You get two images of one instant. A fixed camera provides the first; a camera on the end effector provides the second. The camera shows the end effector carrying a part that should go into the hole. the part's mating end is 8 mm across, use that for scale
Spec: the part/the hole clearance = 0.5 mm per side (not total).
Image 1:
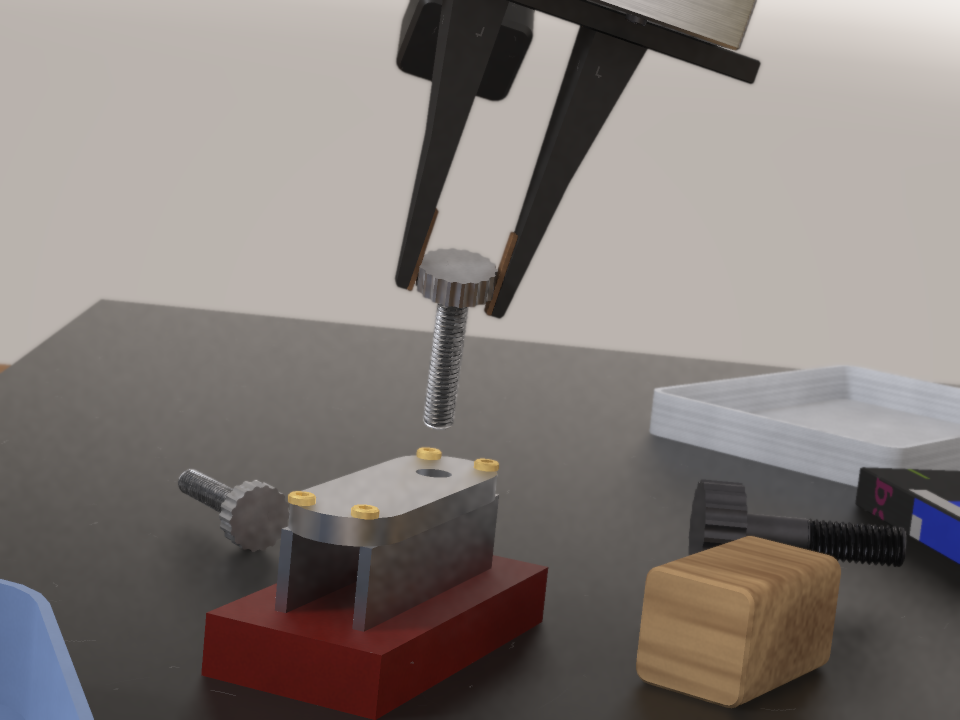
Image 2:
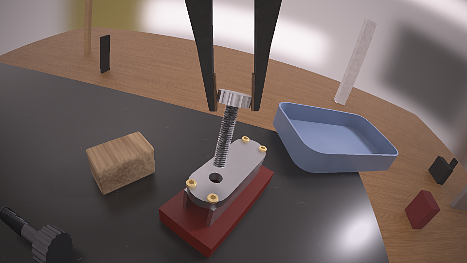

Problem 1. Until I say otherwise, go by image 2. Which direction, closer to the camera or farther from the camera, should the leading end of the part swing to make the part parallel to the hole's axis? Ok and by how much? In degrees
farther, 18.6 degrees
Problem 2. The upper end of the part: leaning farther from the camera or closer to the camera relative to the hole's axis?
farther
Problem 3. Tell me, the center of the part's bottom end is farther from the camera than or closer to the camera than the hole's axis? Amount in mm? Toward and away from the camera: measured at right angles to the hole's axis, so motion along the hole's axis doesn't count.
closer, 1.7 mm
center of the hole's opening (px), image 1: (433, 473)
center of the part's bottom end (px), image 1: (437, 422)
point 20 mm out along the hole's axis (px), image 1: (441, 394)
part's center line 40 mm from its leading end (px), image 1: (456, 279)
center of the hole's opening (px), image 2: (215, 177)
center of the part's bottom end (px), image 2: (219, 165)
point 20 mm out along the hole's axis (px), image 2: (221, 154)
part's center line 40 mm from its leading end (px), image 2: (234, 99)
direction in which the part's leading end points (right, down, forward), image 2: [-0.22, 0.94, 0.24]
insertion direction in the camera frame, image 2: [-0.21, 0.81, 0.54]
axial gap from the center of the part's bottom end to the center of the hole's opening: 12.6 mm
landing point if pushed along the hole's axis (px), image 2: (215, 179)
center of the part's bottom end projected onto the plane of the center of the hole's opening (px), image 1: (433, 471)
